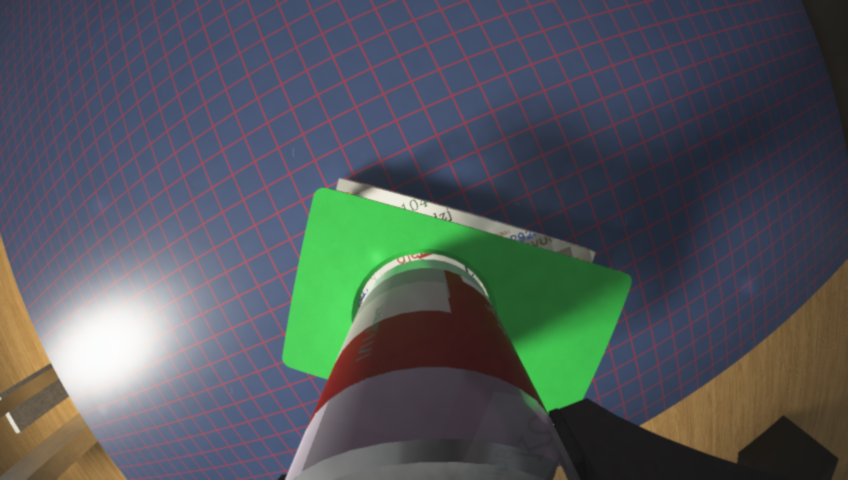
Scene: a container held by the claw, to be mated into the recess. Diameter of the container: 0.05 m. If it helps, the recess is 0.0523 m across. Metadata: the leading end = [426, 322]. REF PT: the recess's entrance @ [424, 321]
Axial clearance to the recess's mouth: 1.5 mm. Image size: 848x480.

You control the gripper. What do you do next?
It's lined up and straight, so guide it straight in.
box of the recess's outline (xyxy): [356, 254, 491, 379]
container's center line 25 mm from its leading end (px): [427, 351]
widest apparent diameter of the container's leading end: 120 px
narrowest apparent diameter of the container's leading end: 110 px
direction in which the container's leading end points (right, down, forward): [-0.01, -0.17, 0.99]
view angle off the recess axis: 22°
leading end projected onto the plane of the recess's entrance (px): [426, 320]
